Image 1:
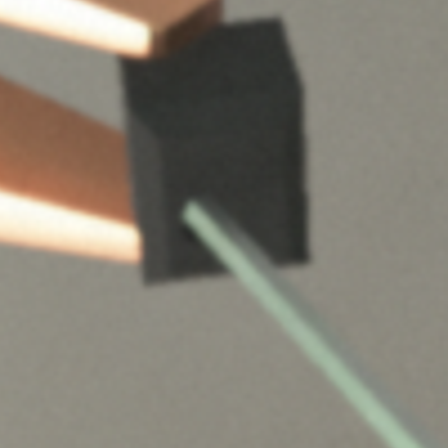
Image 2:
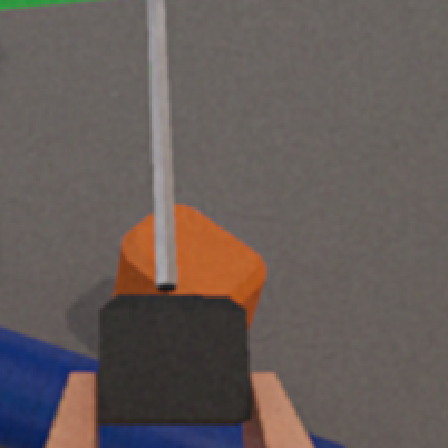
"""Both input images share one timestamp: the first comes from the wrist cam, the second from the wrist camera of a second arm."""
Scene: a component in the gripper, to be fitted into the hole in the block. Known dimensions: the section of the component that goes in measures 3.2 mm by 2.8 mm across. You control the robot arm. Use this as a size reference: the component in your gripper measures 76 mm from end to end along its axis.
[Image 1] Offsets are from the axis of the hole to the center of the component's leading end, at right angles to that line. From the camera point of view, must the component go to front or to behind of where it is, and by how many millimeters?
To behind, 3 mm
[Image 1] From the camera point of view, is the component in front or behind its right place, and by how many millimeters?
In front, 3 mm
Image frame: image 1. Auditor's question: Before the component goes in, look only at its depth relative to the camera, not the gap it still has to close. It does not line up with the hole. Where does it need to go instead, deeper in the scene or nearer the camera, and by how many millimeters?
Deeper in the scene, 3 mm
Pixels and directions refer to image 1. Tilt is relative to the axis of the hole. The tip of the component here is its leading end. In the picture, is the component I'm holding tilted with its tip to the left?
Yes
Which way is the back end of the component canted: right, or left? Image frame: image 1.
It's canted right.
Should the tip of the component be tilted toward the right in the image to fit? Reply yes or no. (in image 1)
yes
